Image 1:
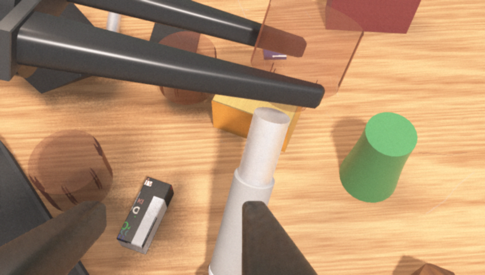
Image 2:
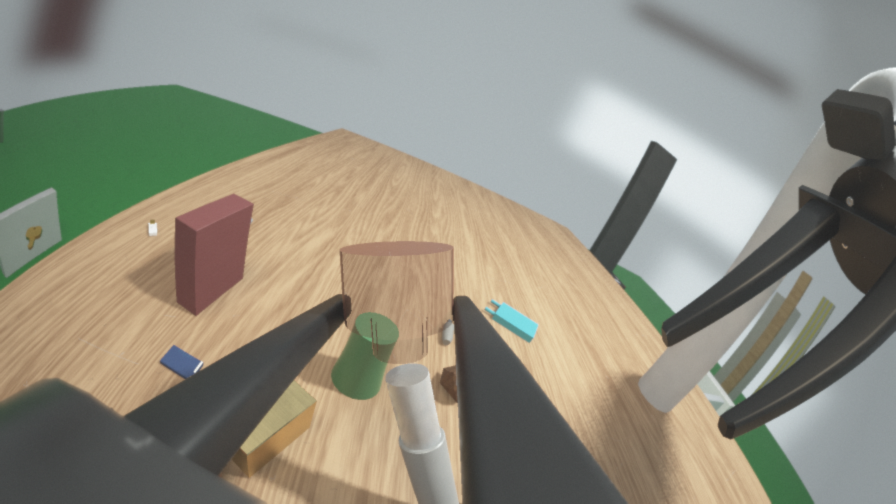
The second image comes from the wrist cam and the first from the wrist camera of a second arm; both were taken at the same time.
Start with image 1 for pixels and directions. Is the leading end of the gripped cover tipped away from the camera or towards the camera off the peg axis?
away

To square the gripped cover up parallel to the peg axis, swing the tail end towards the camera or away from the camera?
away

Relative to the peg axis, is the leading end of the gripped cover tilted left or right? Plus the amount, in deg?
left, 4 degrees

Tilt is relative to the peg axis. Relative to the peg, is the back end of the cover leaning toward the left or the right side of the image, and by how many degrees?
Toward the right side, 4 degrees

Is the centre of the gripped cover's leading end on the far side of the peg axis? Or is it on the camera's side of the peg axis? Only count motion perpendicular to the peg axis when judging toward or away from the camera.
far side

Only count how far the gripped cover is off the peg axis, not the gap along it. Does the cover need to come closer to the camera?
Yes.

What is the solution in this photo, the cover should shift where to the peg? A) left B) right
A
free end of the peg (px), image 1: [272, 115]
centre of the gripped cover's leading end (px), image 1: [284, 99]
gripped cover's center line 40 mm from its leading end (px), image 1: [312, 28]
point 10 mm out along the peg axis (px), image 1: [277, 97]
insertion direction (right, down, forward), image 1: [-0.23, 0.87, 0.44]
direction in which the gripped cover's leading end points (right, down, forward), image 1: [-0.28, 0.80, 0.54]
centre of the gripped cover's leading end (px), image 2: [400, 351]
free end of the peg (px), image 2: [406, 374]
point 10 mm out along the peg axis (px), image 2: [402, 354]
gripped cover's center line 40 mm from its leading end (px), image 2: [397, 262]
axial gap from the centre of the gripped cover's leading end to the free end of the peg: 9.3 mm
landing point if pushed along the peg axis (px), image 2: [404, 369]
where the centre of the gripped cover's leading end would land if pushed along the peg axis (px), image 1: [279, 115]

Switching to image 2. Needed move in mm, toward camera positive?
4.6 mm

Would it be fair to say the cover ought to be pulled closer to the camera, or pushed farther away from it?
pulled
